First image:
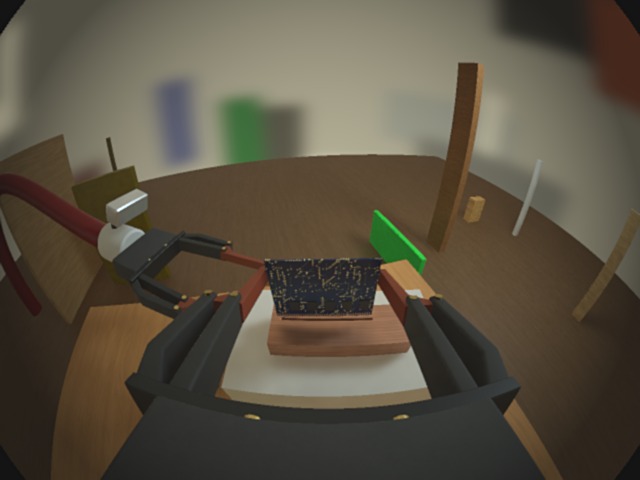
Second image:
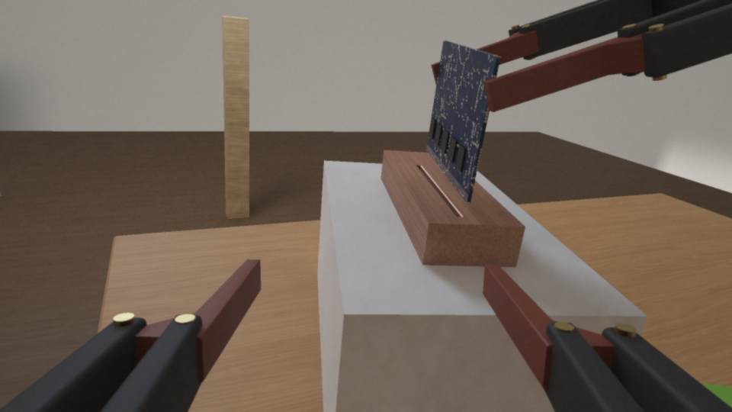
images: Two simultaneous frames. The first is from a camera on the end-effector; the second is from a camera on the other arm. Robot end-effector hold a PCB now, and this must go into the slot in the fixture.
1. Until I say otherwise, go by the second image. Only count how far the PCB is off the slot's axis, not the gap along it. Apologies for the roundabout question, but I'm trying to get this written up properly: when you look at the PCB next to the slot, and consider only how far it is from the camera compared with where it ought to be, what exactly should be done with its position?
Move it farther from the camera

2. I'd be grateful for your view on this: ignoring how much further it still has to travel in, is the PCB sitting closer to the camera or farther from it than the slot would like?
closer

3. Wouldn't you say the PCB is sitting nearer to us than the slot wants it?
Yes

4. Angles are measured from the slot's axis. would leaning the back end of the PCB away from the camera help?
yes

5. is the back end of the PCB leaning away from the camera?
no

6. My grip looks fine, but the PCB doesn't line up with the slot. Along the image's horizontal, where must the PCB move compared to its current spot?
To the left of it.

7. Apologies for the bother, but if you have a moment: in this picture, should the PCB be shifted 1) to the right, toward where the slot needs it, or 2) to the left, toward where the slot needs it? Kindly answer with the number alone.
2
